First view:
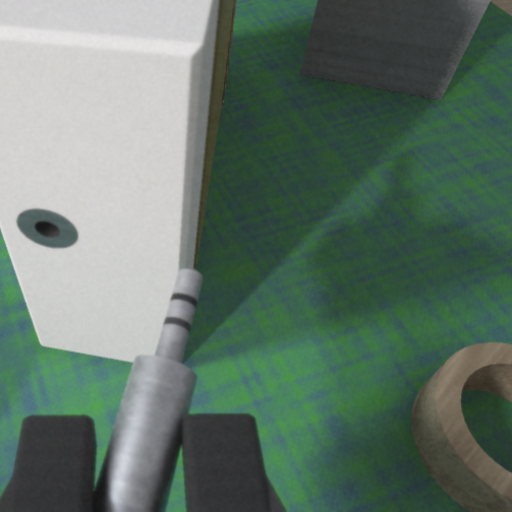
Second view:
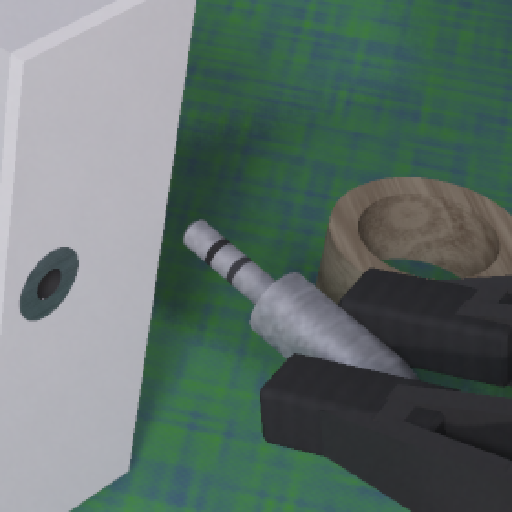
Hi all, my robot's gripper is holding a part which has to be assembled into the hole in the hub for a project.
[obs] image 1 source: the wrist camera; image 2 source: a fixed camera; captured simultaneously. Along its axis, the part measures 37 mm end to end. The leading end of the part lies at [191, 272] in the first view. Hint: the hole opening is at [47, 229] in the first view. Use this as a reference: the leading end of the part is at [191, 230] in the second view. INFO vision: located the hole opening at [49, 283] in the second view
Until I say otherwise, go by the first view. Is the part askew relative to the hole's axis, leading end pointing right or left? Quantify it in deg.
right, 4 degrees
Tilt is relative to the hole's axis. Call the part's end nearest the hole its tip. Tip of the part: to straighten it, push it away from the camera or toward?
Away
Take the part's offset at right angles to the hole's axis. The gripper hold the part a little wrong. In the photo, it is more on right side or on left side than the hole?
Right side
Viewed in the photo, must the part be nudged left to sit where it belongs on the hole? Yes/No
Yes
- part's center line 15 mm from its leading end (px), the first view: [163, 376]
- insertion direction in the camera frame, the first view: [0.20, -0.76, 0.62]
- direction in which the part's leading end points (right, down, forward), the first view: [0.29, -0.80, 0.53]
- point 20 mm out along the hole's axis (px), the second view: [187, 375]
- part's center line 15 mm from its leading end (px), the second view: [283, 307]
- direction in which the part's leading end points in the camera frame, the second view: [-0.62, -0.60, 0.51]
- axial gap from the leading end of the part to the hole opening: 2 mm
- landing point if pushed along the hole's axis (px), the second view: [175, 220]
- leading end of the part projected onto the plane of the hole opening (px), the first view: [193, 257]
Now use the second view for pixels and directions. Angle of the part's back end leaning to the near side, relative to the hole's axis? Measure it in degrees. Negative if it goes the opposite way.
0
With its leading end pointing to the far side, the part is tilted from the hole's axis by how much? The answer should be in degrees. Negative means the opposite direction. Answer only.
0
